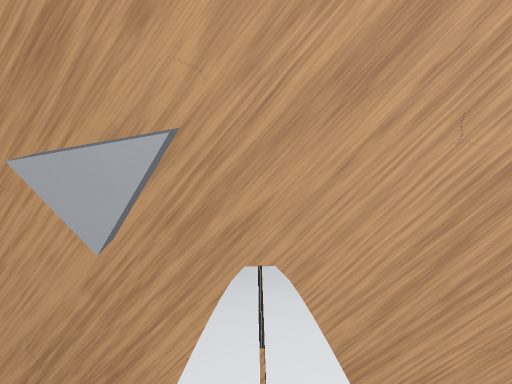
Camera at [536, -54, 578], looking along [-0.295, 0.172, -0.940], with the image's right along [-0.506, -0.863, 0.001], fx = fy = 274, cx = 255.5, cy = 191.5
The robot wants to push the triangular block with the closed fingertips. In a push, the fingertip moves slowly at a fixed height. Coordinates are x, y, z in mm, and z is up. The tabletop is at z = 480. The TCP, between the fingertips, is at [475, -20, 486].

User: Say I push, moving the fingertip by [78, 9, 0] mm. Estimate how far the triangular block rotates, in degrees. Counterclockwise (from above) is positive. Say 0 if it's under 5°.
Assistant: 51
